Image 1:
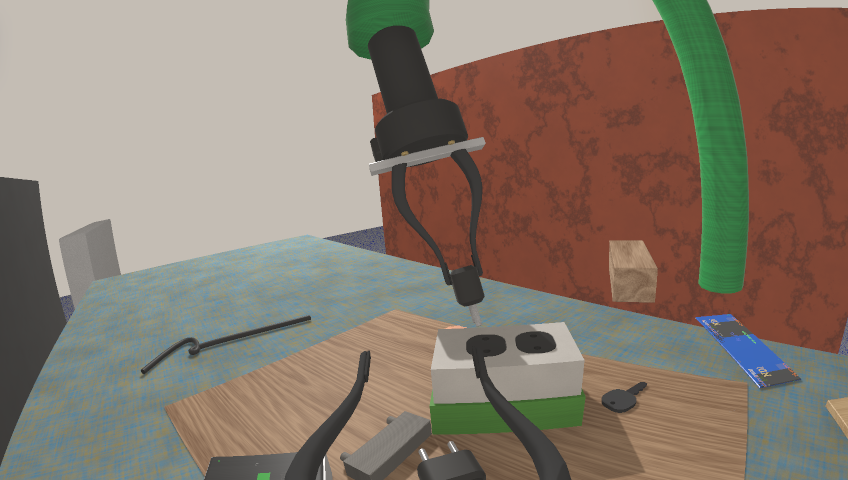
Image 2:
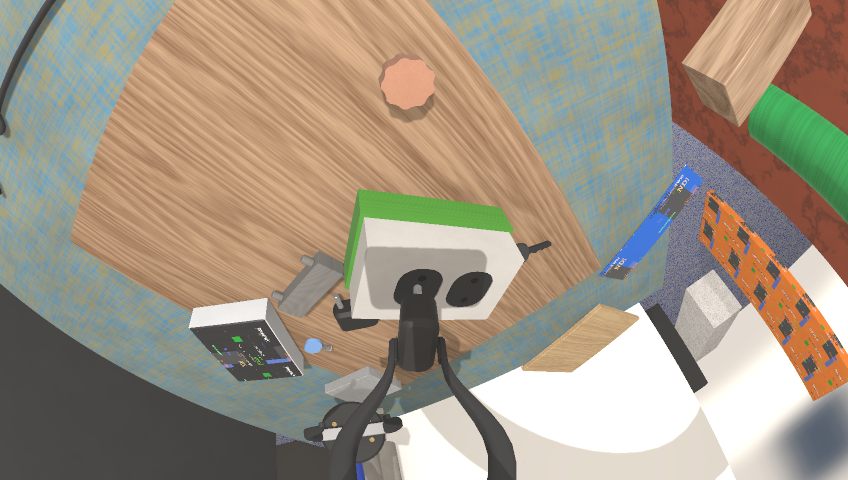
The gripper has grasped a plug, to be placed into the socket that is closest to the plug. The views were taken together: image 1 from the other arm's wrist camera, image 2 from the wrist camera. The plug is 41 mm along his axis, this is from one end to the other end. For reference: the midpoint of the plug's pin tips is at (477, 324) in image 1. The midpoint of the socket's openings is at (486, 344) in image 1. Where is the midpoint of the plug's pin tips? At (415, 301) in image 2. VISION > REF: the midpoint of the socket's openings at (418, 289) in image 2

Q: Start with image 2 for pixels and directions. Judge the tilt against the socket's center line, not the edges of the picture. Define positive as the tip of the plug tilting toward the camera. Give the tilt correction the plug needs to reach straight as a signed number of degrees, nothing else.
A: 19
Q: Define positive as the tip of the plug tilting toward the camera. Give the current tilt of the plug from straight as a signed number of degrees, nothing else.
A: -19
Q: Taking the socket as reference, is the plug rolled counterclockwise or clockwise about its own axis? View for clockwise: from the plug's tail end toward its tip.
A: counterclockwise
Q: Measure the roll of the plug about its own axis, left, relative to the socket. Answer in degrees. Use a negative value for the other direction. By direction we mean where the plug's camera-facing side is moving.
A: 8
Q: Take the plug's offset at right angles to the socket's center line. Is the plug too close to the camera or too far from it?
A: Too close
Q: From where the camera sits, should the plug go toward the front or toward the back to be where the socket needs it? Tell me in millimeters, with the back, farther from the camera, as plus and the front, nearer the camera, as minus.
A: +6.8 mm
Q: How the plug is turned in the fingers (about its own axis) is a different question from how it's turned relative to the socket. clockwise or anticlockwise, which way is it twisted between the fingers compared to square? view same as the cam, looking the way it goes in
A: clockwise
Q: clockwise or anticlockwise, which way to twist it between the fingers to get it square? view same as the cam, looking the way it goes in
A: anticlockwise
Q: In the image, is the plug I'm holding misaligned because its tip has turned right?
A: Yes
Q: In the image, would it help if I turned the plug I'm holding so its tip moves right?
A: No
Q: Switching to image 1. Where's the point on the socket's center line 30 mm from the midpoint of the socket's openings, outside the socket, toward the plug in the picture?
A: (484, 305)
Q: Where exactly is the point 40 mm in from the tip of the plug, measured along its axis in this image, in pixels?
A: (461, 269)
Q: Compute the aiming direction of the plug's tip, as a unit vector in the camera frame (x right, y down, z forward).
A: [0.28, 0.96, -0.09]
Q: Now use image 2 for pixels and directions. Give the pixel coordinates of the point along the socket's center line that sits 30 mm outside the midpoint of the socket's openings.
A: (428, 329)
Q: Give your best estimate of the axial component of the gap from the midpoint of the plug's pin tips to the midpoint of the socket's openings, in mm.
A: 14.1 mm
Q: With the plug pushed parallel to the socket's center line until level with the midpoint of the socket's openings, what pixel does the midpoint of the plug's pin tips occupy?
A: (411, 283)
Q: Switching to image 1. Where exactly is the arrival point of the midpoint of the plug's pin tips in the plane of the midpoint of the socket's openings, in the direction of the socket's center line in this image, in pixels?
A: (478, 341)
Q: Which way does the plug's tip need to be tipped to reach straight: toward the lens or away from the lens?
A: Away from the lens, by 15°.
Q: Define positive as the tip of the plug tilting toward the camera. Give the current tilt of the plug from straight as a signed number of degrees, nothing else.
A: 15
